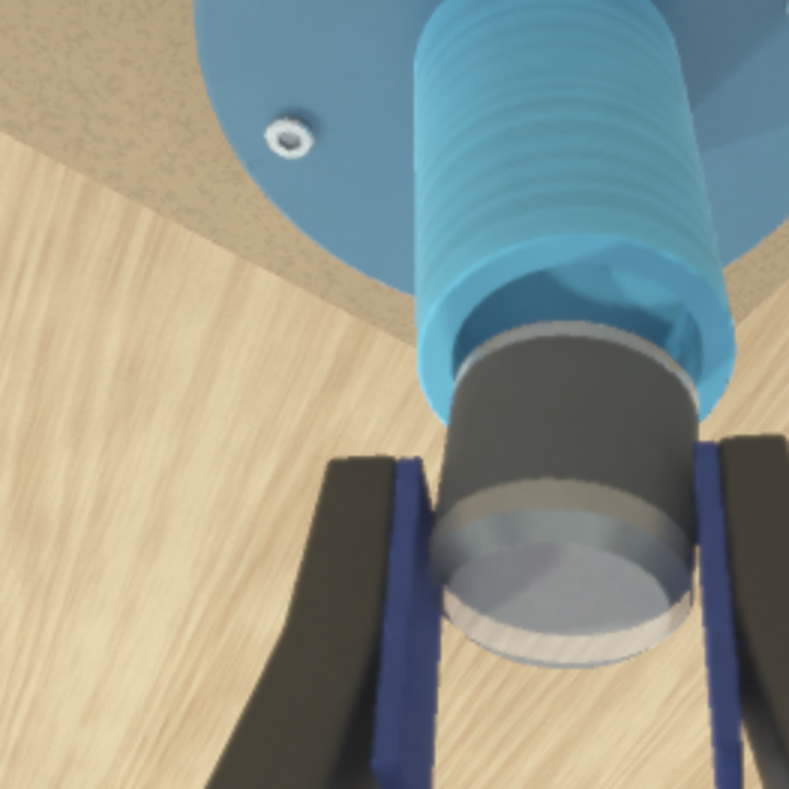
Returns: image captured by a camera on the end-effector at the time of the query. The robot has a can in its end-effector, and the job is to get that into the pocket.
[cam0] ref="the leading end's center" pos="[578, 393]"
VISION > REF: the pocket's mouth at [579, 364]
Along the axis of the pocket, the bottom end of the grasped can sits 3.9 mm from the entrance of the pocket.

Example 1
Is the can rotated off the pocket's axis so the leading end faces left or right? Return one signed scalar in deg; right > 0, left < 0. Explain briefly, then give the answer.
Leading end at [578, 393]
20 mm back along its center line: [563, 561]
If it were straight, that would be at [594, 550]
The difference has a component of 32.8 px left
At about 11.41 px/mm, that's 32.8 / 11.41 = 2.9 mm
Its rear end leans asin(2.9 / 20) = 8° that way, so its leading end points right
Answer: 8

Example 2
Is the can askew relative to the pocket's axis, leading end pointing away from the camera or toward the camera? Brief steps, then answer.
Leading end at [578, 393]
20 mm back along its center line: [563, 561]
If it were straight, that would be at [594, 550]
The difference has a component of 10.0 px away from the camera
At about 7.4 px/mm, that's 10.0 / 7.4 = 1.4 mm
Its rear end leans asin(1.4 / 20) = 4° that way, so its leading end points toward the camera
Answer: Toward

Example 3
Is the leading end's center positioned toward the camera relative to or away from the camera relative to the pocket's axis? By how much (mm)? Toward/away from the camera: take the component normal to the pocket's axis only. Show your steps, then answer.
Leading end at [578, 393], pocket at [579, 364]
Gap along the axis ≈ 3.9 mm
Pushed straight in, it lands at [575, 365]
Its miss has a component of 0.7 px away from the camera
Scale that way ≈ 7.65 px/mm
Offset = 0.7 / 7.65 = 0.1 mm
Answer: Away, 0.1 mm

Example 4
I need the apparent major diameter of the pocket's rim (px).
253 px

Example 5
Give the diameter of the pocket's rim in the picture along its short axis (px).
187 px

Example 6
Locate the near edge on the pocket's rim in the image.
[568, 264]

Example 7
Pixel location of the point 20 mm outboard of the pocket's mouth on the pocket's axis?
[595, 516]

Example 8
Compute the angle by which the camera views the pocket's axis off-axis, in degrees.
42°

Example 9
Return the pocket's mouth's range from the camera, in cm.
15.4 cm

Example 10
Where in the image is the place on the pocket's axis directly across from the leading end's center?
[581, 392]
